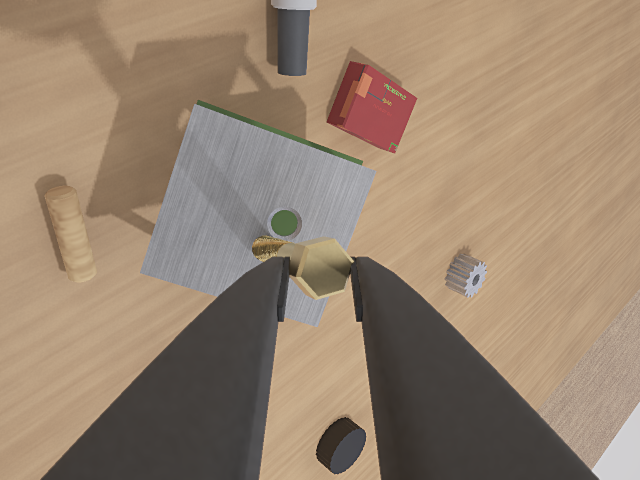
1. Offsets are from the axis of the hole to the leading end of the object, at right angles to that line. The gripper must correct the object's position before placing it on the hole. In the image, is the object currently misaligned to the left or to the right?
To the left
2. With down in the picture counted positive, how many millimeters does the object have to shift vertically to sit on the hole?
-9 mm
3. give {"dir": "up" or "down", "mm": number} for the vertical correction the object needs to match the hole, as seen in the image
{"dir": "up", "mm": 9}
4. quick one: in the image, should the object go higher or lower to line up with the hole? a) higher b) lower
a
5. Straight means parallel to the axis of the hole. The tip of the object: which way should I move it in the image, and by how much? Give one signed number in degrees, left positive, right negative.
-14°
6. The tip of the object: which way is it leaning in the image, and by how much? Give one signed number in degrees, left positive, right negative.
14°
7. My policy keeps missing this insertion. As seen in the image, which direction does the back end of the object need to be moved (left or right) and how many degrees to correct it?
Left, 14 degrees
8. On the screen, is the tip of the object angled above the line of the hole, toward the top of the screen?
No
